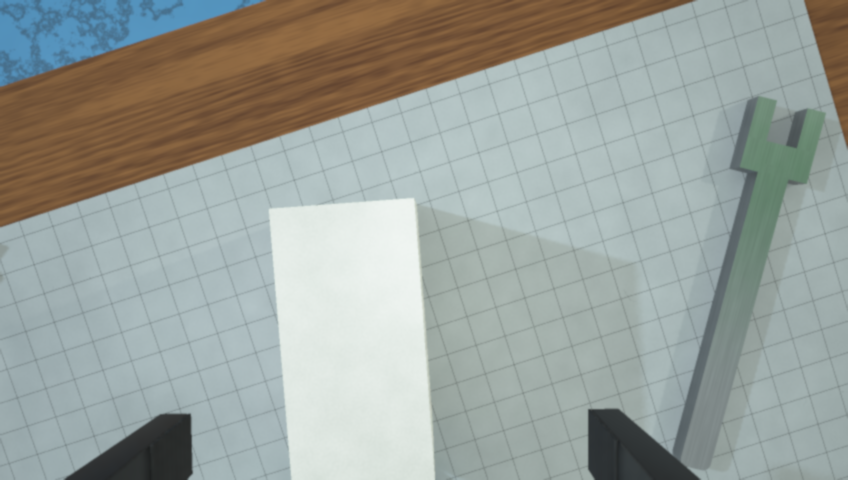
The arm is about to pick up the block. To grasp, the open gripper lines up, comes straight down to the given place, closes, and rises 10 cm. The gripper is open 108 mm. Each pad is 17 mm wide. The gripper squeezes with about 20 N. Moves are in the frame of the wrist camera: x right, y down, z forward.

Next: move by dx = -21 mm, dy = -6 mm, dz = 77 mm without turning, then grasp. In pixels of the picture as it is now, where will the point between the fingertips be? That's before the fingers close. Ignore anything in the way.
[350, 357]

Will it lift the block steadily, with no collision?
No.

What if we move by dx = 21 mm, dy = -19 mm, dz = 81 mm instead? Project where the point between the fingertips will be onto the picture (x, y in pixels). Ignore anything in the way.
[451, 325]

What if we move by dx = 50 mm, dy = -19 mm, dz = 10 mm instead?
[561, 364]

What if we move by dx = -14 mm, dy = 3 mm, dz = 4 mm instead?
[342, 445]

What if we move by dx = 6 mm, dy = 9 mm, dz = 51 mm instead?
[413, 413]

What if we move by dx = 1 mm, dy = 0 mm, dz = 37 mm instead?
[400, 400]

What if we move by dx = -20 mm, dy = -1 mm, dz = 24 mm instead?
[332, 411]
